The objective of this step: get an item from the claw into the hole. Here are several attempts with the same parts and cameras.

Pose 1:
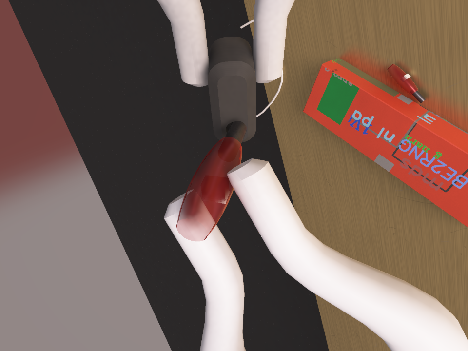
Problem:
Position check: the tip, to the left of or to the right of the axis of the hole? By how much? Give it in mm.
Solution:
right, 1.2 mm
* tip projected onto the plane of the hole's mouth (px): (238, 122)
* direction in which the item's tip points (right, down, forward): [0.24, -0.61, 0.75]

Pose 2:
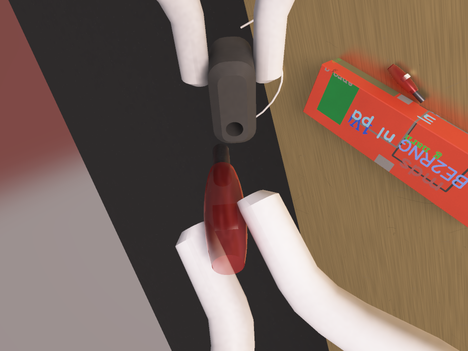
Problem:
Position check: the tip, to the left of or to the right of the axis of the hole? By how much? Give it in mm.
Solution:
left, 3.9 mm
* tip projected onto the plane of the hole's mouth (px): (220, 137)
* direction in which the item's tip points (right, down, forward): [-0.07, -0.63, 0.78]

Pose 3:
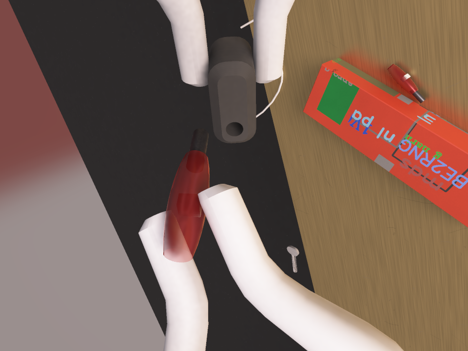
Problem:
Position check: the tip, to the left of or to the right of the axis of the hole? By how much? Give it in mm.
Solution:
left, 9.2 mm
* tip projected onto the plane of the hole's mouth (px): (201, 133)
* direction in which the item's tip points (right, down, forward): [0.06, -0.75, 0.66]

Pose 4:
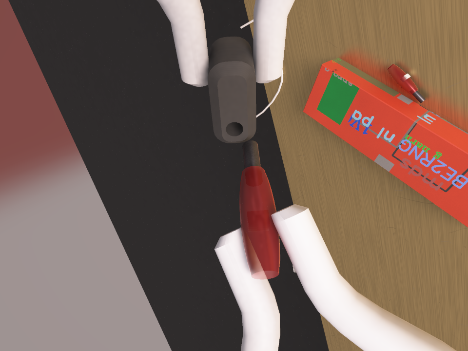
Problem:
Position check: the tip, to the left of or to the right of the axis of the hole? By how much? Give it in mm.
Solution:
right, 3.9 mm
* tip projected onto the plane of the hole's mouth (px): (249, 142)
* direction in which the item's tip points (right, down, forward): [-0.06, -0.82, 0.56]

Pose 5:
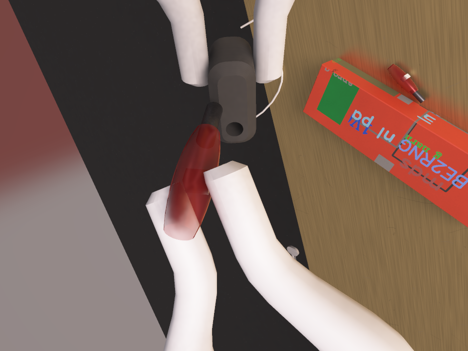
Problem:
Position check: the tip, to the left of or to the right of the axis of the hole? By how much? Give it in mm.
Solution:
left, 5.2 mm
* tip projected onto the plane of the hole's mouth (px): (214, 107)
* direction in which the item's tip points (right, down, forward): [0.14, -0.76, 0.63]

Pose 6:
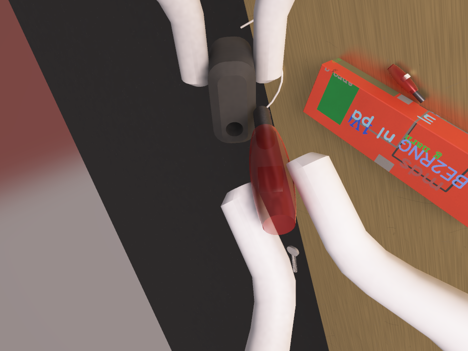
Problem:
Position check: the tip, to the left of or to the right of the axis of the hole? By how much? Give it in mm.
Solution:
right, 7.6 mm
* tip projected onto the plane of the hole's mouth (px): (261, 111)
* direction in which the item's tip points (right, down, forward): [-0.03, -0.69, 0.72]

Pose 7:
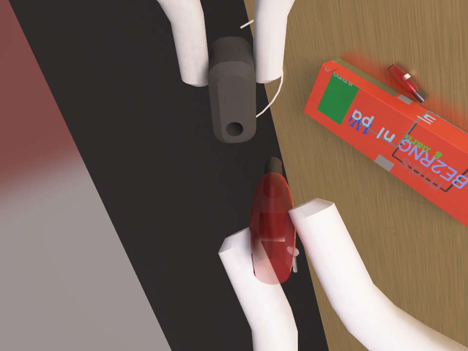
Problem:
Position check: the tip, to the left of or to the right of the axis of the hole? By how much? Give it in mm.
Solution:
right, 9.2 mm
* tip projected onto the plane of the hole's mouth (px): (268, 138)
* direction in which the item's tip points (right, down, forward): [0.11, -0.51, 0.85]

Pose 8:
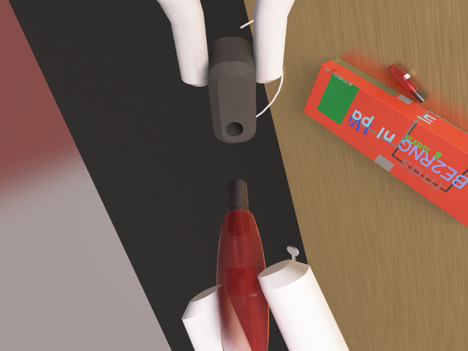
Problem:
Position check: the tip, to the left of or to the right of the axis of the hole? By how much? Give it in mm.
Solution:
0.0 mm
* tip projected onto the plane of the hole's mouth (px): (234, 129)
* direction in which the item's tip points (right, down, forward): [-0.03, -0.69, 0.72]
